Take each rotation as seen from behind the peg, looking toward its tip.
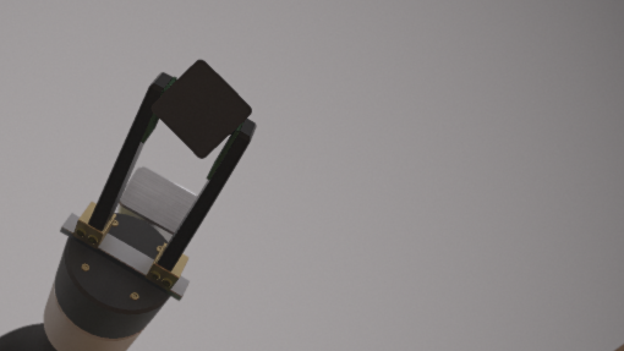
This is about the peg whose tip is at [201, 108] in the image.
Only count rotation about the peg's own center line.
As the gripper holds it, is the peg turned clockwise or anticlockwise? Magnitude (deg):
Anticlockwise, 17 degrees
